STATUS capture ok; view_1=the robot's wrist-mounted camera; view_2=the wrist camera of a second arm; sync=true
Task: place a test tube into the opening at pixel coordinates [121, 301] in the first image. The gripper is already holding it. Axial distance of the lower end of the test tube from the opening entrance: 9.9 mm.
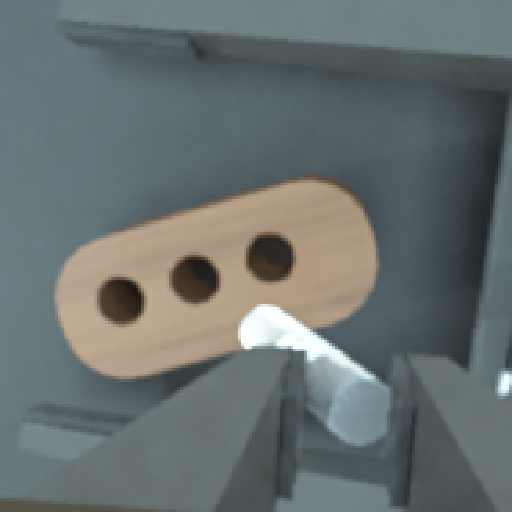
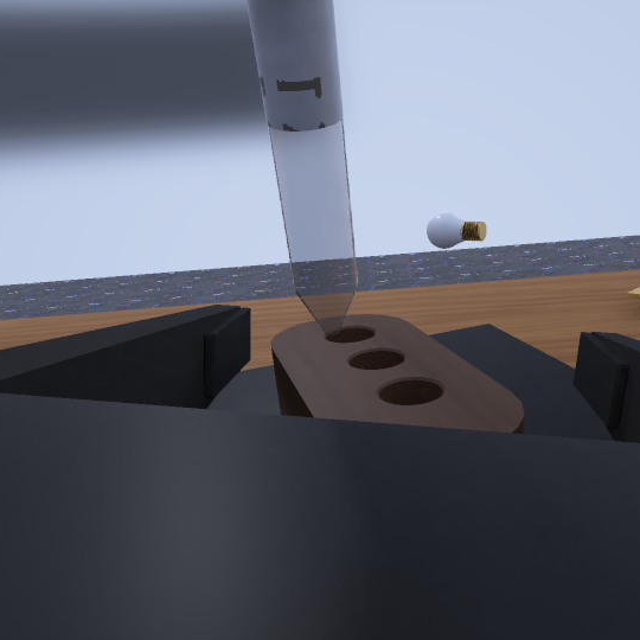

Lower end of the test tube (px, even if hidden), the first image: (255, 323)
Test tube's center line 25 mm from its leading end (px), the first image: (290, 351)
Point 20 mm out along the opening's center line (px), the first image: (95, 319)
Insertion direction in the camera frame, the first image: [0.05, -0.25, 0.97]
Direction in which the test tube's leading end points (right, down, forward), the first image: [-0.26, -0.24, 0.93]
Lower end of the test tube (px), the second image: (332, 330)
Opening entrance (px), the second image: (350, 333)
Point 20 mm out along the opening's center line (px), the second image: (340, 231)
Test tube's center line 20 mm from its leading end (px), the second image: (316, 205)
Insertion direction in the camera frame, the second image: [0.07, 0.94, 0.33]
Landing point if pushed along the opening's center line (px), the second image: (338, 391)
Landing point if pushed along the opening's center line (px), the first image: (260, 314)

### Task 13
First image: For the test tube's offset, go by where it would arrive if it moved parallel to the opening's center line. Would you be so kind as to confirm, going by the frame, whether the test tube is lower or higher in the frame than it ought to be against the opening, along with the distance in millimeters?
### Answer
Lower, 2 mm

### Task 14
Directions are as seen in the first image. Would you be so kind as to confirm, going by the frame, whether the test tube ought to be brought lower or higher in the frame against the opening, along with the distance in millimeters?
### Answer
Higher, 2 mm

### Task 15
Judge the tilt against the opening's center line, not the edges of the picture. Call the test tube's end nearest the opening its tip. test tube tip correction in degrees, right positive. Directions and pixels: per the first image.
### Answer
18

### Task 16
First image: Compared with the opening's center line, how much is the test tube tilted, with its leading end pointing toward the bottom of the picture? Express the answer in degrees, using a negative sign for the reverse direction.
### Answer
0

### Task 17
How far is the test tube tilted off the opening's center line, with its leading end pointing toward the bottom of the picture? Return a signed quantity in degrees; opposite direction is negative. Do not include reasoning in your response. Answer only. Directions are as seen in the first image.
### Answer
0
